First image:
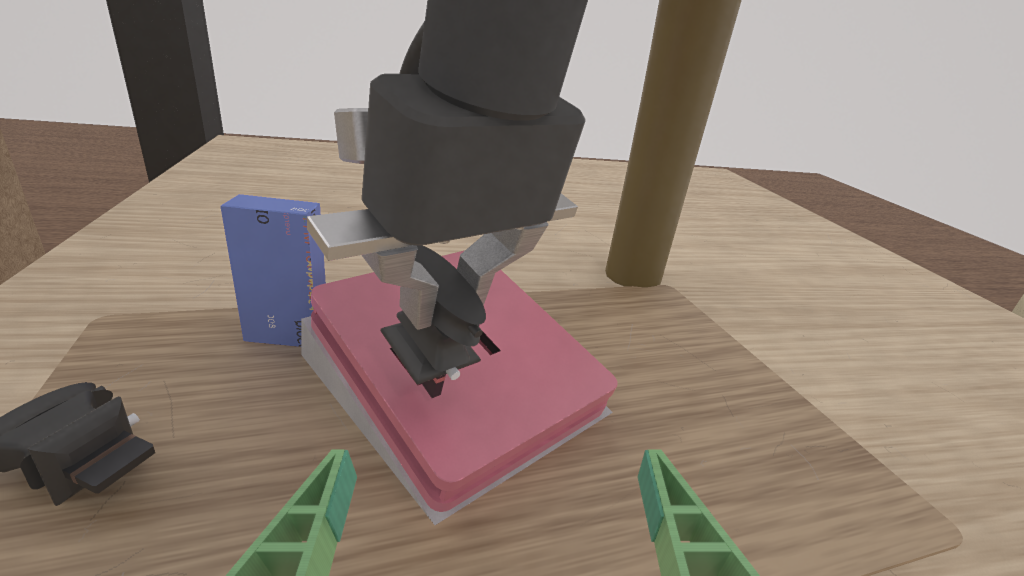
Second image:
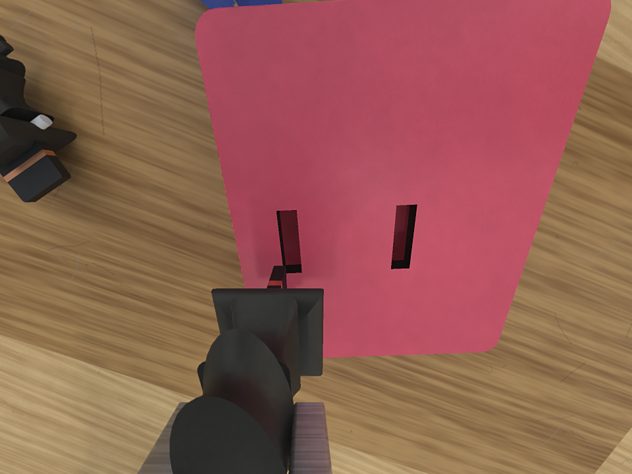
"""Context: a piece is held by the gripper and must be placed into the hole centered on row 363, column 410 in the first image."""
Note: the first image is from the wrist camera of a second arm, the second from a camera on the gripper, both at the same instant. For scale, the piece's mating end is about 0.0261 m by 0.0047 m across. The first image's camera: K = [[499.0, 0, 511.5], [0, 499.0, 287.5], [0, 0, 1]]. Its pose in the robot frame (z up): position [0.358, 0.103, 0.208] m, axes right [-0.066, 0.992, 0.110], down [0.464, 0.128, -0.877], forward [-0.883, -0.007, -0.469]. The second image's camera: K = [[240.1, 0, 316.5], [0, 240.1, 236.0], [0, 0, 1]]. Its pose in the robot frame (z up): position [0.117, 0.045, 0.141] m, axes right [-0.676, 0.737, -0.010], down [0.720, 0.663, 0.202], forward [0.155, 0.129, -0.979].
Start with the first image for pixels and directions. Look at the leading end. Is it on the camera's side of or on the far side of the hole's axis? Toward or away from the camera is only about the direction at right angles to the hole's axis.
camera's side
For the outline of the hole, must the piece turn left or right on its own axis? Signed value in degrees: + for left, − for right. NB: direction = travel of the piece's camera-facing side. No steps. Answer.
-2.7
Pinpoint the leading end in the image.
(423,379)
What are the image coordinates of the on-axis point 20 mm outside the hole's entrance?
(414,337)
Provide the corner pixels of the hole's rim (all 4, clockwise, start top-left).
(389,348), (402,343), (431,380), (417,385)
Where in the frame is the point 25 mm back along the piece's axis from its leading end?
(430,344)
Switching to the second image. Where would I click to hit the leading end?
(282,290)
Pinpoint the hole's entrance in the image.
(289,243)
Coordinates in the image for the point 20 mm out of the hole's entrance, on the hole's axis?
(284,267)
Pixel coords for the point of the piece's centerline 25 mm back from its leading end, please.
(271,336)
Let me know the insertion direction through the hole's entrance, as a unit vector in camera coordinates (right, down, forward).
[0.00, -0.40, 0.92]
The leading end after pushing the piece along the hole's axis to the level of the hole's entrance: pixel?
(284,279)
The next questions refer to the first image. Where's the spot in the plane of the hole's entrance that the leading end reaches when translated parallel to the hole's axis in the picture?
(421,390)
